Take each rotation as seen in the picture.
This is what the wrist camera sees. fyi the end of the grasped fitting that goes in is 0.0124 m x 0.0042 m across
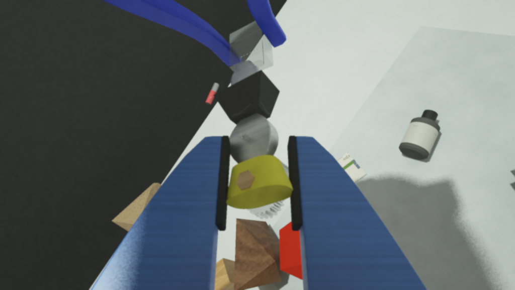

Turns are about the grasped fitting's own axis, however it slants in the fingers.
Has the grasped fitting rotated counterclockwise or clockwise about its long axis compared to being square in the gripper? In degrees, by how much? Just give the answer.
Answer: 31 degrees counterclockwise
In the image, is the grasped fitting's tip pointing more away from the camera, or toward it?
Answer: Away
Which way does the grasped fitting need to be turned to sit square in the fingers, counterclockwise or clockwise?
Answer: Clockwise
